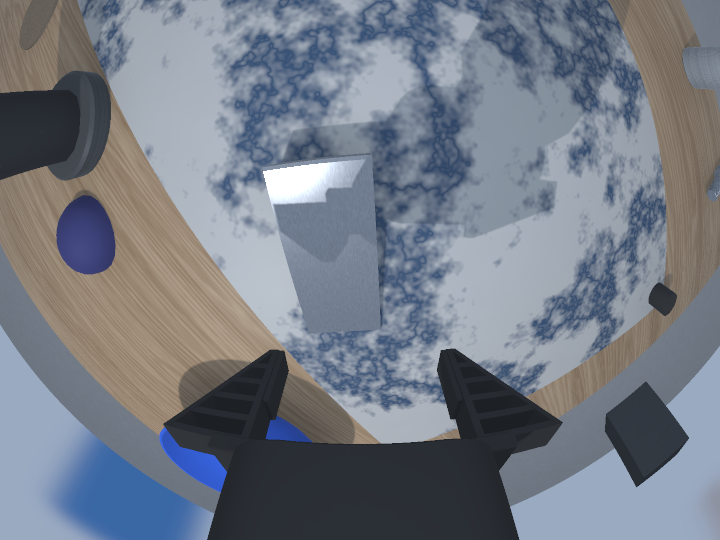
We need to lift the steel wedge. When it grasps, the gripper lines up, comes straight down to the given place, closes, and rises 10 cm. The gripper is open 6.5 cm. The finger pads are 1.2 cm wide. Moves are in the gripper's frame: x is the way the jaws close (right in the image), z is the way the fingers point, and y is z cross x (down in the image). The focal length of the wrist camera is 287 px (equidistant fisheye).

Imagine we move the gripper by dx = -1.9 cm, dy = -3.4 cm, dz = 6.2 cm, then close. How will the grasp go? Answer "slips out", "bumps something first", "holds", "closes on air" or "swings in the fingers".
holds

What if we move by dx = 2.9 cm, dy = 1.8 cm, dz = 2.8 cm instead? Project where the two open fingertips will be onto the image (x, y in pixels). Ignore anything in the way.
[355, 351] and [471, 346]

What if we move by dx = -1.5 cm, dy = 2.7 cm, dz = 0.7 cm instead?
[269, 388] and [397, 391]

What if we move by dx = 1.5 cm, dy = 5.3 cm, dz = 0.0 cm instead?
[329, 430] and [447, 426]

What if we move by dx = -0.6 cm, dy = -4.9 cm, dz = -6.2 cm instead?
[152, 382] and [522, 390]

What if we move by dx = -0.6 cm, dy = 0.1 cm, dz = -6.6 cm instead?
[229, 505] and [459, 512]

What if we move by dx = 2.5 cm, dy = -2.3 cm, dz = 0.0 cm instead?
[342, 316] and [503, 311]

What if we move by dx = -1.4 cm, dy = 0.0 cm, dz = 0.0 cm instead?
[257, 358] and [407, 361]
